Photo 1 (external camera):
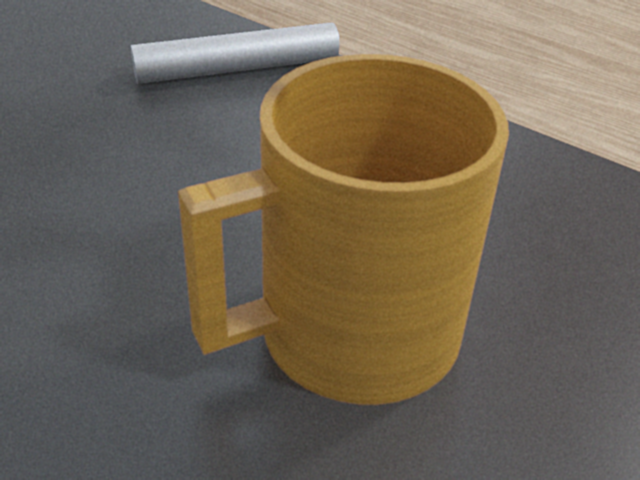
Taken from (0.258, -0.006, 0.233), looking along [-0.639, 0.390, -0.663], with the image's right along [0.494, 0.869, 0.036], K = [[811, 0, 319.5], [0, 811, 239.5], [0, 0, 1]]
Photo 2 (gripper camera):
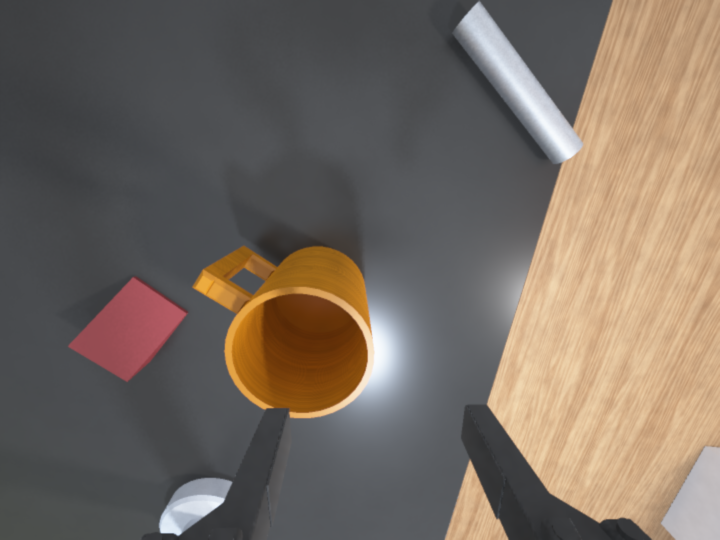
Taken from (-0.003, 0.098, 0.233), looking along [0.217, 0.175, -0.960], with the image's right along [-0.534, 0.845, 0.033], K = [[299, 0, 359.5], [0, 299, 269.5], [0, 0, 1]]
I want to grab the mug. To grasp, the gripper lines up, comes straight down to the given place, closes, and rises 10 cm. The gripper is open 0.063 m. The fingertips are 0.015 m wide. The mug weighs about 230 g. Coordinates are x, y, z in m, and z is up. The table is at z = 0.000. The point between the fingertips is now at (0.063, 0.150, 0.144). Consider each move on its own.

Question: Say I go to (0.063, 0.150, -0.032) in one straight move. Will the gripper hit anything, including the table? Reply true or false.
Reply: true

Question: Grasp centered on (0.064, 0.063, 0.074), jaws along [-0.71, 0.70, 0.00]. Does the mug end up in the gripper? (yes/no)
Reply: no

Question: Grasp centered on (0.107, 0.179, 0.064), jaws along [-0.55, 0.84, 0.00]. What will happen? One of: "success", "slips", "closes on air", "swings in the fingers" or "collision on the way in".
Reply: closes on air

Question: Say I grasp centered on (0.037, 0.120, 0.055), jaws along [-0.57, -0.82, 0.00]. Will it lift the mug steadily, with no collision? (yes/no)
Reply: no

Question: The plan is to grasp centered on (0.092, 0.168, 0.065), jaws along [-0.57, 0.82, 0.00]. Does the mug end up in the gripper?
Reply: No
